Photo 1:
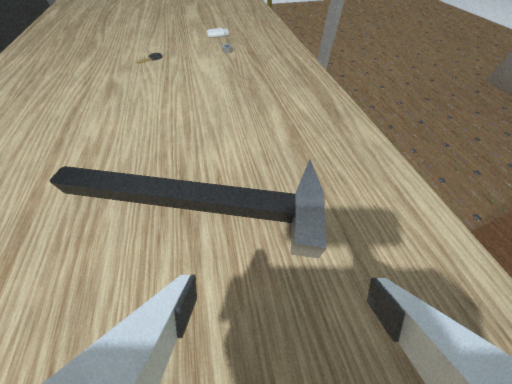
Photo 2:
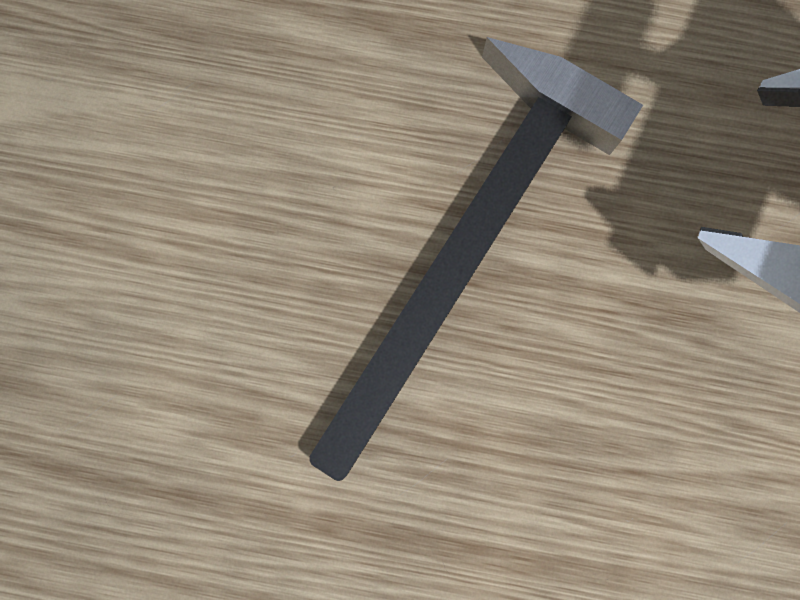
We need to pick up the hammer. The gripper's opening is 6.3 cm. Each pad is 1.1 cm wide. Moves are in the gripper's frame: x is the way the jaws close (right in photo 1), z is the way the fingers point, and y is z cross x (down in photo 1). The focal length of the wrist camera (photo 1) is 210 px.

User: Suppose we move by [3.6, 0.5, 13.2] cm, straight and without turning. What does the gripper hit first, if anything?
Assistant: The hammer

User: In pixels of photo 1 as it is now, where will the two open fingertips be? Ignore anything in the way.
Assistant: [271, 198] and [336, 199]

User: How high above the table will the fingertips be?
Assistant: -1.3 cm

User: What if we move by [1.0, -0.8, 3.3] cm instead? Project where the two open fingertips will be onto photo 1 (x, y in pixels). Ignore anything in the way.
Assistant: [233, 229] and [357, 231]

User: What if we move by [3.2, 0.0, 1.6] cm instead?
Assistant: [278, 262] and [421, 264]

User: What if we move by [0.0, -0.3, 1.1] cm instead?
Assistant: [203, 261] and [356, 263]

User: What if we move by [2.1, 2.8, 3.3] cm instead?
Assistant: [254, 289] and [369, 291]

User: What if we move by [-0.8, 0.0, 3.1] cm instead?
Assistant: [197, 243] and [320, 245]

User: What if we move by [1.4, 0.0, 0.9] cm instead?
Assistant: [235, 272] and [390, 274]

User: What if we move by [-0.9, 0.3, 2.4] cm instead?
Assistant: [192, 256] and [323, 258]
